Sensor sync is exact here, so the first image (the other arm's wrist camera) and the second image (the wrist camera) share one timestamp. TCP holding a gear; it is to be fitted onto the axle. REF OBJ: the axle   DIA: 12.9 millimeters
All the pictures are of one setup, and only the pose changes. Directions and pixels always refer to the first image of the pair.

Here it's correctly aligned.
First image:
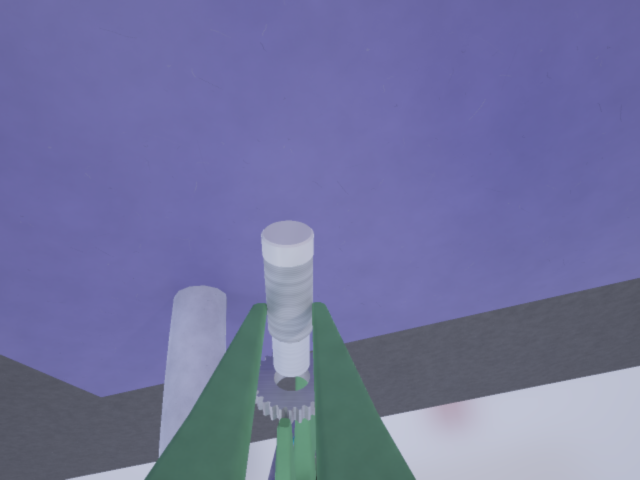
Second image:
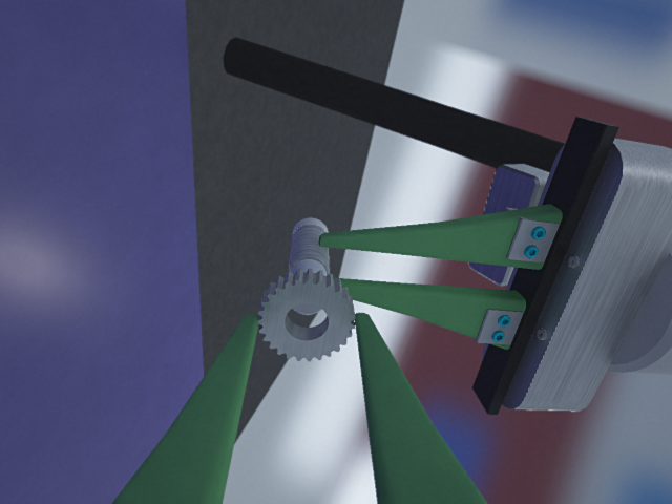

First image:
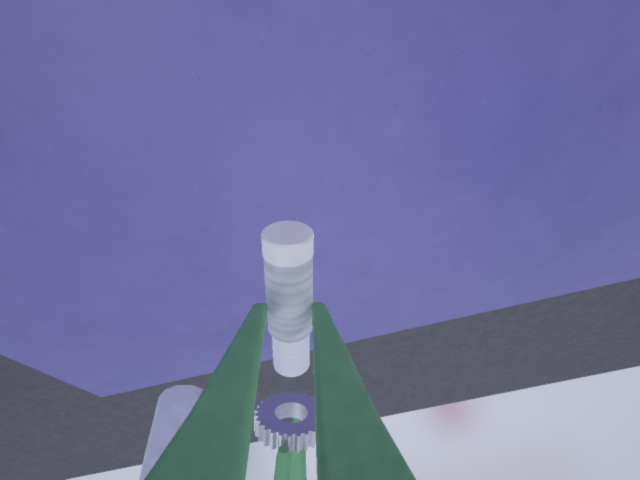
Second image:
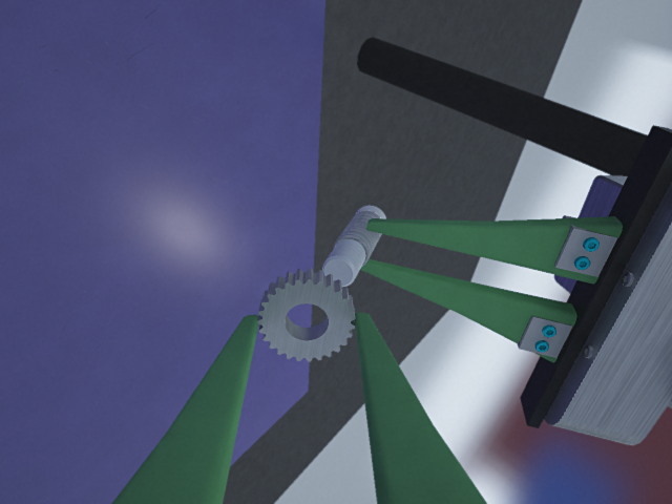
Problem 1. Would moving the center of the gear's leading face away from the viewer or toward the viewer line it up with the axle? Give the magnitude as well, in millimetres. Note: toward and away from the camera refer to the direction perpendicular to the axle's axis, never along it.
Toward, 2 mm

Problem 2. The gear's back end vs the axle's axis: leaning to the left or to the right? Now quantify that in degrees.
Left, 4 degrees

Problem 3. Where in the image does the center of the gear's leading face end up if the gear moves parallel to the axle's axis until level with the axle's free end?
(289,360)

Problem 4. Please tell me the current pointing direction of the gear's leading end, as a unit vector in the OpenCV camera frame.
[0.06, -0.97, -0.22]

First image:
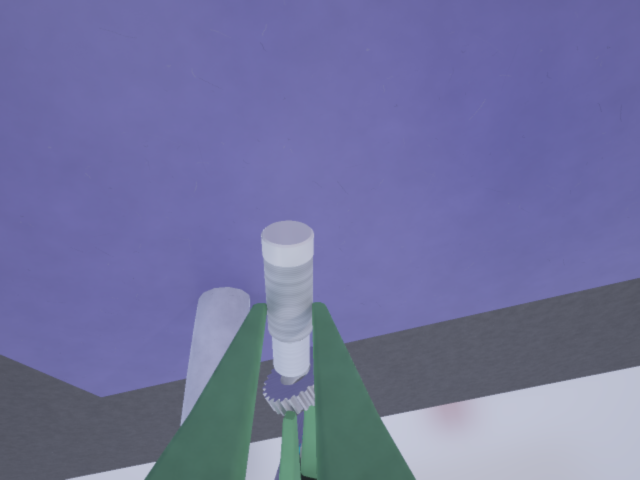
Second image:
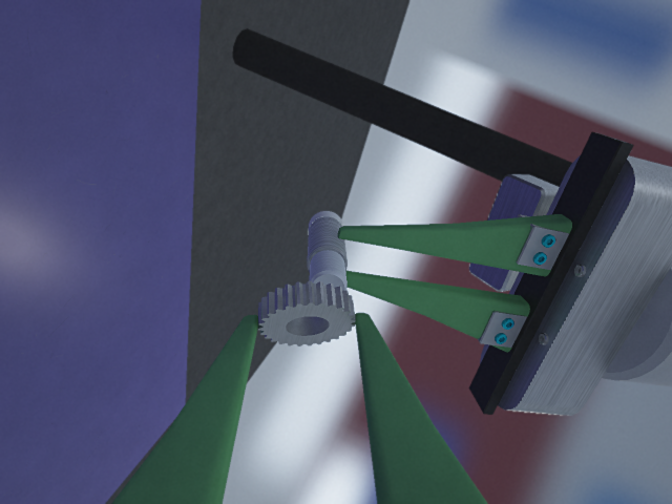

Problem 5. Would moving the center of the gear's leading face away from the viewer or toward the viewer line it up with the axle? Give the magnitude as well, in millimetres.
Toward, 7 mm

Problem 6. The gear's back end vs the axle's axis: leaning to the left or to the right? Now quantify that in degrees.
Right, 27 degrees

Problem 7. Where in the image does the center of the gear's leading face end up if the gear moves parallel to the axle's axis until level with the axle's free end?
(294,350)

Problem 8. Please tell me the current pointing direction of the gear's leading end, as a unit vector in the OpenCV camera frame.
[-0.46, -0.83, -0.30]

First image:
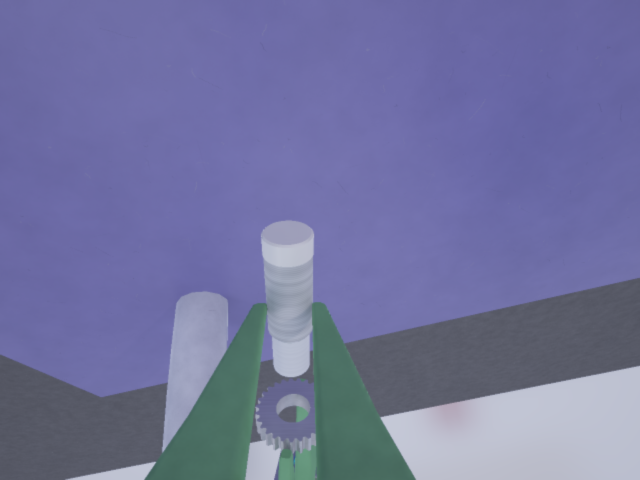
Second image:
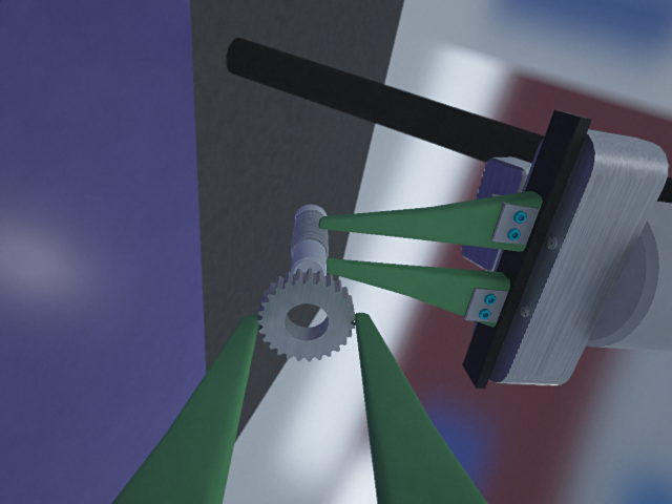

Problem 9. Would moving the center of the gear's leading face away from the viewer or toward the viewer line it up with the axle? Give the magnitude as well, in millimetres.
0 mm

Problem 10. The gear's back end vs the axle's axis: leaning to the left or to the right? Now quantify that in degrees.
0 degrees

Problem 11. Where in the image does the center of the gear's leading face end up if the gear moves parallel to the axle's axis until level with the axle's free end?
(291,364)

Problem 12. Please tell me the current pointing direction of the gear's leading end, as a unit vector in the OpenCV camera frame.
[0.01, -0.86, -0.51]

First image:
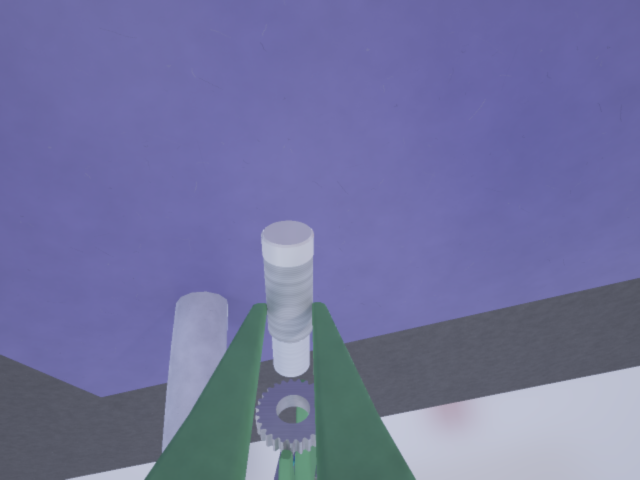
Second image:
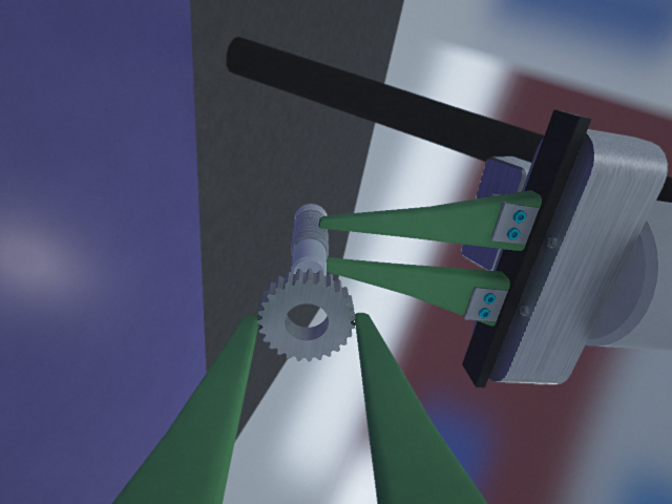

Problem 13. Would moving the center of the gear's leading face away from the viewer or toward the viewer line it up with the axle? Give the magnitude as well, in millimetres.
0 mm

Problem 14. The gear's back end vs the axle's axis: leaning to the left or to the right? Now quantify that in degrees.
0 degrees

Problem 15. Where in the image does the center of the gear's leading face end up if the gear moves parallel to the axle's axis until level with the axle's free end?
(291,364)

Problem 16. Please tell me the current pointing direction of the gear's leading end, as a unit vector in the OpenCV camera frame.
[0.01, -0.86, -0.52]
